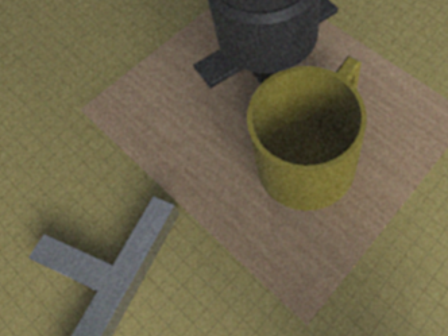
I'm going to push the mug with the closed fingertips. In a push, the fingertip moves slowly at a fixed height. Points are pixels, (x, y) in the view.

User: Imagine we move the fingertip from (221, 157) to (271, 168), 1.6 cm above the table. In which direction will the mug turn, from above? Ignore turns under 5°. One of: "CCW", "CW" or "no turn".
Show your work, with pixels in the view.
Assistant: In the view, it goes mostly right.
The center of mass is at (310, 138). Projected to the push's height, it's at (310, 148).
The push's line passes below the center of mass.
Pushing right, below the center of mass, turns it counterclockwise.
Answer: CCW
